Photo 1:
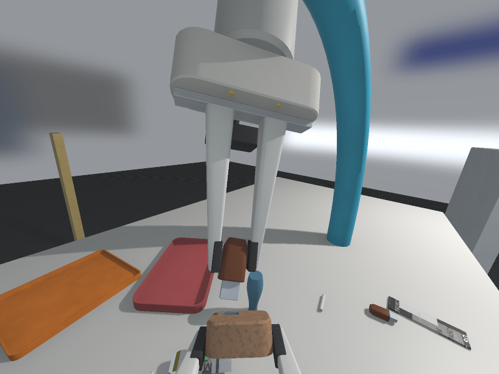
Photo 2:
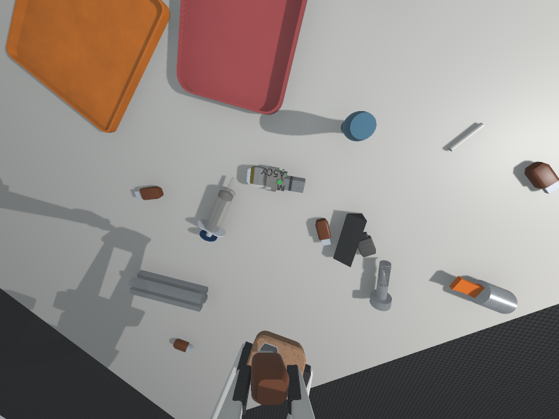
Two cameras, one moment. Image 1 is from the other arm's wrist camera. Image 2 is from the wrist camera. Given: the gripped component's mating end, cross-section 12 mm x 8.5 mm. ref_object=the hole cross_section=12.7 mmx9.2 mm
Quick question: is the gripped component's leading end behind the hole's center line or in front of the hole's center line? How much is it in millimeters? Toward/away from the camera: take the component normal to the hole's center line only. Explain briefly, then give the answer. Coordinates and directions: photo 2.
Photo 2: tip at [265, 358], hole at [268, 352]
Photo 1: tip at [227, 298], hole at [229, 313]
Let g be the gap along the axis, d the offset away from photo 2's camera, and s the offset to the right in photo 2
s ≈ -1.6 mm
In photo 2 it looks 3.3 mm out along the axis: 0.27 g + 0.96 d + 0.02 s = 3.3
In photo 1 it looks 8.4 mm out along the axis: 0.98 g - 0.18 d = 8.4
Solving: g = 8.8 mm, d = 1.0 mm
So: Behind, 1.0 mm

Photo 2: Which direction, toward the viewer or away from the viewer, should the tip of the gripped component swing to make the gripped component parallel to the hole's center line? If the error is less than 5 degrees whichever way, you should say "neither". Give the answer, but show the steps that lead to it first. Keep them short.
Tip at [265, 358]
30 mm back along its center line: [269, 381]
If it were straight, that would be at [261, 378]
The difference has a component of 0.6 px away from the viewer
At about 2.34 px/mm, that's 0.6 / 2.34 = 0.3 mm
Its tail end leans asin(0.3 / 30) = 1° that way, so its tip points toward the viewer
So: neither

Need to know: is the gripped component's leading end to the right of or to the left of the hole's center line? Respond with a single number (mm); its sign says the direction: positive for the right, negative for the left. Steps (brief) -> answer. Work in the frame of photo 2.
Tip at [265, 358], hole at [268, 352]
Gap along the axis ≈ 8.8 mm
Pushed straight in, it lands at [266, 353]
Its miss has a component of 2.3 px to the left
Scale that way ≈ 1.45 px/mm
Offset = 2.3 / 1.45 = 1.6 mm
So: -1.6

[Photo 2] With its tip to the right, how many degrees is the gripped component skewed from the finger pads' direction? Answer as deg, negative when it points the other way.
-8

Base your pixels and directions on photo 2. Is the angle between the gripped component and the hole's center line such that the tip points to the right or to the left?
Left

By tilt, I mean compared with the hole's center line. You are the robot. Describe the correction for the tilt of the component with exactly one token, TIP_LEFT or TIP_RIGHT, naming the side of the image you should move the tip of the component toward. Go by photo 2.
TIP_RIGHT

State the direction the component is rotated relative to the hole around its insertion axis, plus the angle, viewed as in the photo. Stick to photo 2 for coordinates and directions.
counterclockwise, 14°

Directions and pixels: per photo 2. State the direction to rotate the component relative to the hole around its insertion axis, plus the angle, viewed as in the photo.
clockwise, 14°
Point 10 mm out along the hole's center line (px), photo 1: [230, 296]
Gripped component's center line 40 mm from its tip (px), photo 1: [236, 239]
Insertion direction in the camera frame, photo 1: [0.03, 0.92, -0.40]
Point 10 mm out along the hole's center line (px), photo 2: [268, 357]
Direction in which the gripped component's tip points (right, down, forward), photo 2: [-0.14, 0.29, 0.95]
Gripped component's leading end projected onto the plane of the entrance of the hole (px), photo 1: [227, 313]
